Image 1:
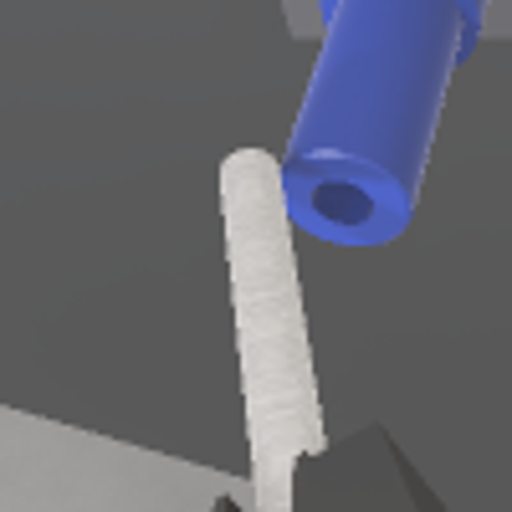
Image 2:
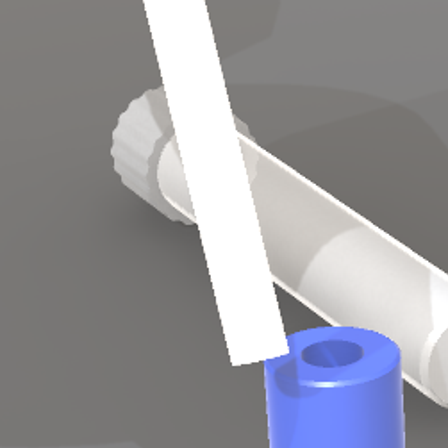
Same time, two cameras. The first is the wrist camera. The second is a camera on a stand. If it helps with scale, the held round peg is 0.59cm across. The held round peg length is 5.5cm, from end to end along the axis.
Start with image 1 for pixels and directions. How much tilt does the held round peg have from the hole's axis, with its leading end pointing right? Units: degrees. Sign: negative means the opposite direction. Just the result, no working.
-17
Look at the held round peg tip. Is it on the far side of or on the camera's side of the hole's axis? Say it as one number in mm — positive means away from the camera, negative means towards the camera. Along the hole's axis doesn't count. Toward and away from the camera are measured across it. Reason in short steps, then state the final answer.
Image 1: leading end at [249, 173], hole at [342, 203]
Image 2: leading end at [260, 359], hole at [332, 353]
Let g be the gap along the axis, d the offset away from image 1's camera, and s the offset to the right in image 1
s ≈ -9.8 mm
In image 1 it looks -0.1 mm out along the axis: 0.78 g + 0.63 d + 0.03 s = -0.1
In image 2 it looks -7.2 mm across the axis (right is positive): 0.93 d + 0.36 s = -7.2
Solving: g = 3.4 mm, d = -3.9 mm
Answer: -3.9
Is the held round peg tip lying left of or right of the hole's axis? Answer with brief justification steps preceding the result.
Leading end at [249, 173], hole at [342, 203]
Gap along the axis ≈ 3.5 mm
Pushed straight in, it lands at [258, 148]
Its miss has a component of 97.0 px left
Scale that way ≈ 9.94 px/mm
Offset = 97.0 / 9.94 = 9.8 mm
Answer: left
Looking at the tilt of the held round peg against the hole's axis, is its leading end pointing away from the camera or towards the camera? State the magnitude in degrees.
away, 18°
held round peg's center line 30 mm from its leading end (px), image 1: [279, 383]
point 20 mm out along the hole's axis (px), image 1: [293, 361]
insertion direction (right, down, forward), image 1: [0.24, -0.78, 0.57]
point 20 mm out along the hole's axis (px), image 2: [321, 177]
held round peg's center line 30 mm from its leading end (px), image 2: [190, 70]
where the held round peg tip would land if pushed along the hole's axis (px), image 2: [262, 389]
